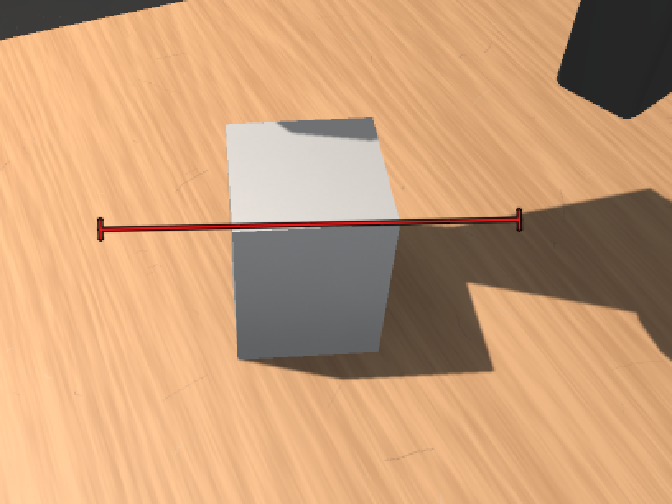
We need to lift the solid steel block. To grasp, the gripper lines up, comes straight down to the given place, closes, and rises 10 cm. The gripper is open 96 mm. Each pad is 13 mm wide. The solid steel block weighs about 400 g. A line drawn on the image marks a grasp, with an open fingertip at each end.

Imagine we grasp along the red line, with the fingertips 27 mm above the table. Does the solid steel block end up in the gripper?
Yes.
